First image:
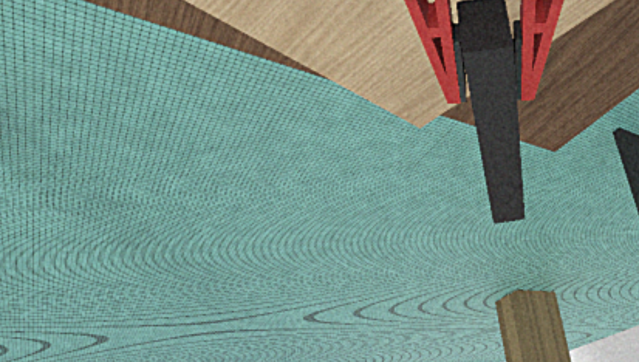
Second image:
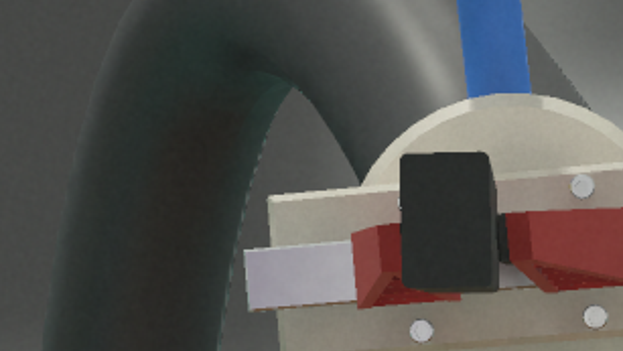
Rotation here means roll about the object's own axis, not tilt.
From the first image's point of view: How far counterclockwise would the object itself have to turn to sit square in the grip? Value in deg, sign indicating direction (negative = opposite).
-4
